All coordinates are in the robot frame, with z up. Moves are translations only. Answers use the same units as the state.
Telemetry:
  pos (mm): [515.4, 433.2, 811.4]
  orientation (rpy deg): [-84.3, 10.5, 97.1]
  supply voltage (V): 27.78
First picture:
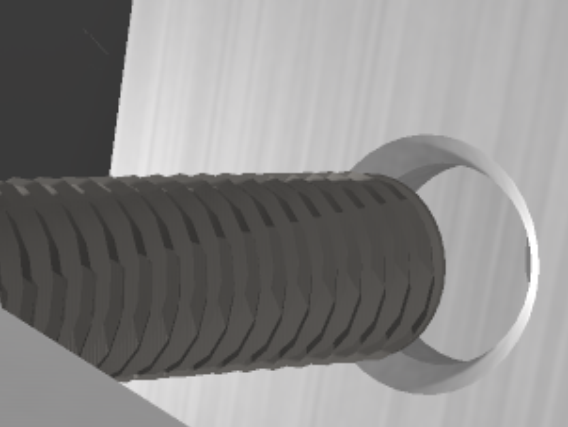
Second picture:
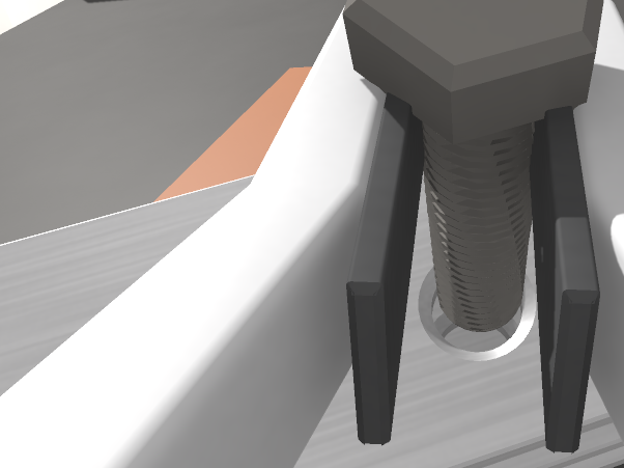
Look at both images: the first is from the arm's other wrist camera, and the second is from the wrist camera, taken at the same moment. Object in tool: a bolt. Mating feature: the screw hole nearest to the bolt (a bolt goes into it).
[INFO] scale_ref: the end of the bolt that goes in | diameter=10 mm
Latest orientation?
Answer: [-84.3, 10.5, 97.1]
